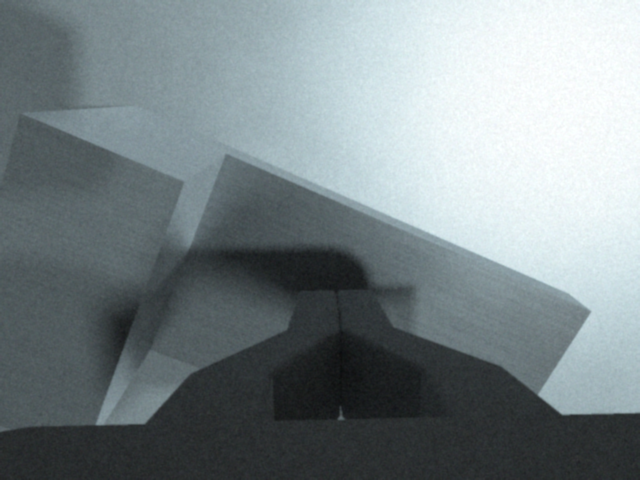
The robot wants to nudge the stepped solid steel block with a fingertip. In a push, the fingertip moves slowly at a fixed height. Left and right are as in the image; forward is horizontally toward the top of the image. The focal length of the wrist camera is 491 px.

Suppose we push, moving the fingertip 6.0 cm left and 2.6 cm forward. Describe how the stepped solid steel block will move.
It slides along with almost no turn.

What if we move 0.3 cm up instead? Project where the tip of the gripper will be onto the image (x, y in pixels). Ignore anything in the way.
(336, 337)

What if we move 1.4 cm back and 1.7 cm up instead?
(339, 427)

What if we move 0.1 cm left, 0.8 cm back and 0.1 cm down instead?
(330, 358)

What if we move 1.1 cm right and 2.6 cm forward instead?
(385, 225)

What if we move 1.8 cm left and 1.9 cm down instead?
(268, 300)
